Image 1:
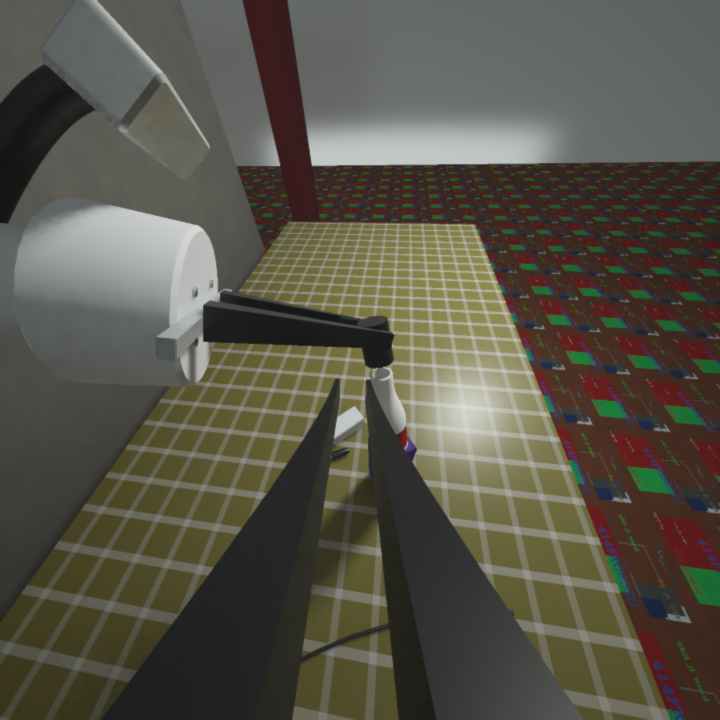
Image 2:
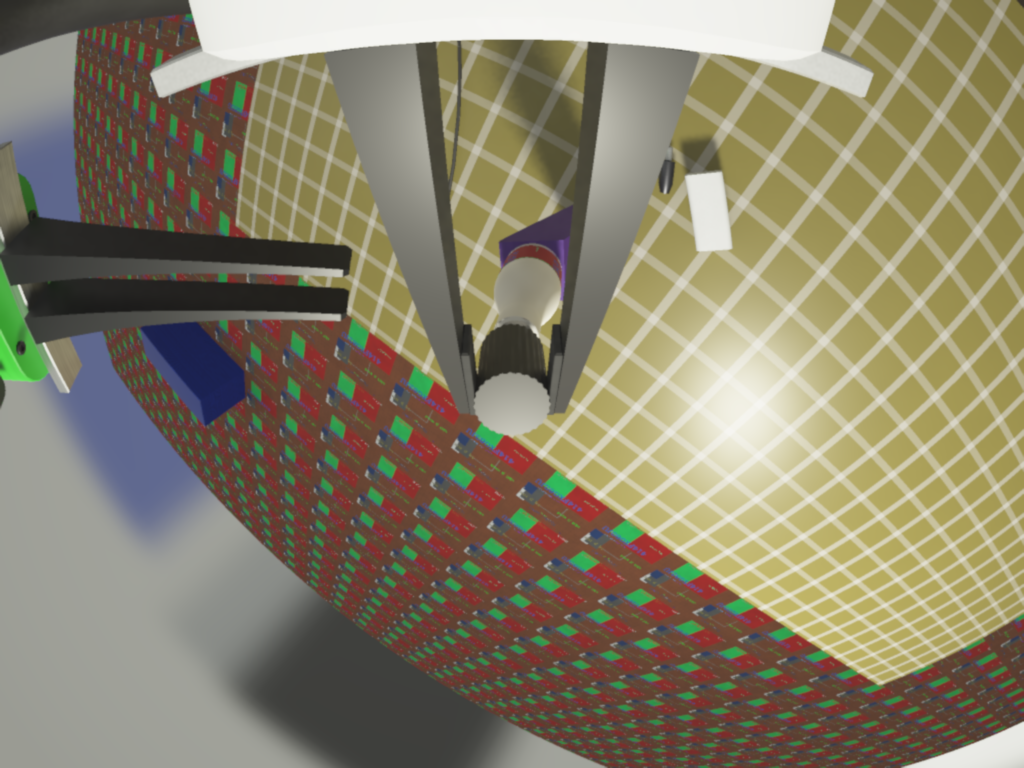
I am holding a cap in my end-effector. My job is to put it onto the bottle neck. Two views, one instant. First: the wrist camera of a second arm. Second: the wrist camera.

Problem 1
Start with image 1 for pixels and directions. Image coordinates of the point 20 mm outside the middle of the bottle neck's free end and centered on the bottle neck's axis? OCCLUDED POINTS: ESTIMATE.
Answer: [377, 351]
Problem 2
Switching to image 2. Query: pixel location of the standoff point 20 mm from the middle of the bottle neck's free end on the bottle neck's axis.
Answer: [508, 364]
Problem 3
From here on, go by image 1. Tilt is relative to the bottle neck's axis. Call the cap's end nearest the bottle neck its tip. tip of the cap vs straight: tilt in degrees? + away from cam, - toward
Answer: -7°
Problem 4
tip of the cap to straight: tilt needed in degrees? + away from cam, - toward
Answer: +7°
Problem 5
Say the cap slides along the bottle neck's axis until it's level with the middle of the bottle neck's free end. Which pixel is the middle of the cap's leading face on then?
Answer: [381, 373]
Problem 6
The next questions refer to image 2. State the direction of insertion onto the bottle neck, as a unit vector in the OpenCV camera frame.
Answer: [0.12, -0.52, 0.84]
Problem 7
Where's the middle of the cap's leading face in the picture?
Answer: [512, 352]
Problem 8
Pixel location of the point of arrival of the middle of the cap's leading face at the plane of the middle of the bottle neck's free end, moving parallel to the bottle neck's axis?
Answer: [515, 337]
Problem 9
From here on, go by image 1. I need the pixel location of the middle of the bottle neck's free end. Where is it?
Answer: [381, 373]
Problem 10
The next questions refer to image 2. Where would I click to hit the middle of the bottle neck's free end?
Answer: [515, 337]
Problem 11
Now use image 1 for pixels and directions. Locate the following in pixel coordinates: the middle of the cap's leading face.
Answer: [379, 361]
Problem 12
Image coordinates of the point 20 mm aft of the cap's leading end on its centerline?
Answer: [374, 336]
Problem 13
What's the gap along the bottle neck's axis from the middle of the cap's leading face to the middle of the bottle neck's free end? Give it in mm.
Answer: 11.4 mm
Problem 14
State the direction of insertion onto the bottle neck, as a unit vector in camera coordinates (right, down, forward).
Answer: [0.16, 0.82, 0.55]
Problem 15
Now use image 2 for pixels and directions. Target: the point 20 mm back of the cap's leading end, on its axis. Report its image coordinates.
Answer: [512, 383]
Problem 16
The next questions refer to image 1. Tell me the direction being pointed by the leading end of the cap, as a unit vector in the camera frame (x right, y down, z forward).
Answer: [0.19, 0.88, 0.44]
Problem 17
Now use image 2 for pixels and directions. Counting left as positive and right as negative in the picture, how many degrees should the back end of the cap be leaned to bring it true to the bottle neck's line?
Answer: 7°
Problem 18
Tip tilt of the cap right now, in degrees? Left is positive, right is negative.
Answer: +7°
